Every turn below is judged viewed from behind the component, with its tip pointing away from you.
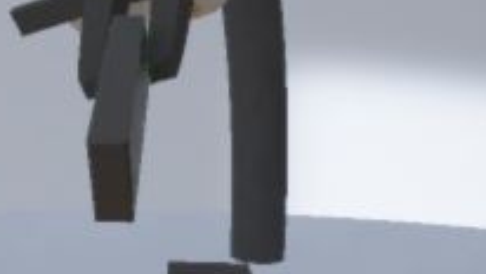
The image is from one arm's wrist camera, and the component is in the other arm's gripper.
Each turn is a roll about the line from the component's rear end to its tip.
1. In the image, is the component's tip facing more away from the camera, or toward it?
toward
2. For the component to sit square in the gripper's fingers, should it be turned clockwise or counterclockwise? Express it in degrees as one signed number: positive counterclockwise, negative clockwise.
-16
